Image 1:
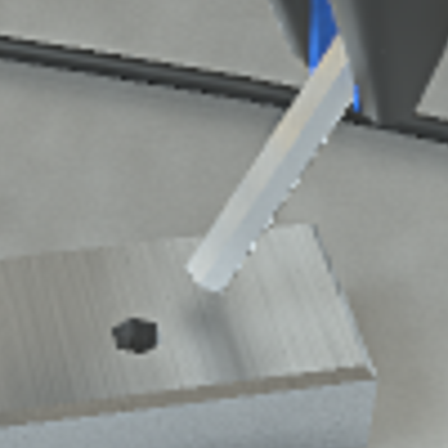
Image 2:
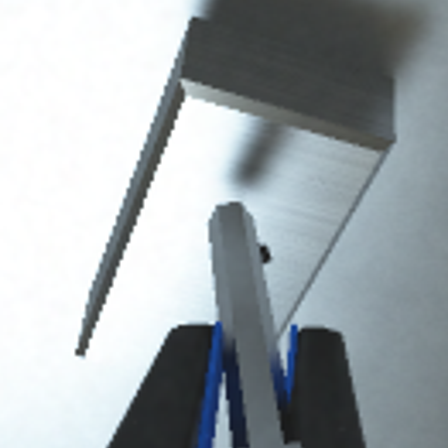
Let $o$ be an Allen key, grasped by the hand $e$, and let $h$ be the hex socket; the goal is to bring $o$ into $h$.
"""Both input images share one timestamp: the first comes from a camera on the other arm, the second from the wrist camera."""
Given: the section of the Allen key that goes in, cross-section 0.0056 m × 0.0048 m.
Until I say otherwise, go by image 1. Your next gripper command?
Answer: Swing the Allen key's back end 25° left and 5° towards the camera, pivoting on its leading end. Turn it 22° clockwise, as seen from its back end. Shift the Allen key 7 mm left and 7 mm towards the camera. Then push it straight in.
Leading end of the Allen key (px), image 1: (206, 277)
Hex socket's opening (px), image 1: (137, 335)
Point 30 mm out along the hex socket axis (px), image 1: (146, 120)
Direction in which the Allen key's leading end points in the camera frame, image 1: [-0.42, 0.69, 0.59]
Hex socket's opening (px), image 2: (249, 254)
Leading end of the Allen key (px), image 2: (230, 219)
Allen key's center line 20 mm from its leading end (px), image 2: (242, 300)
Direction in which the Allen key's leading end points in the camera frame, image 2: [-0.19, -0.38, 0.90]
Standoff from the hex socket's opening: 3 mm
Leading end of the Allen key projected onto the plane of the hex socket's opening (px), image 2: (232, 202)
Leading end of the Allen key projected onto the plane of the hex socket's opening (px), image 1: (204, 295)
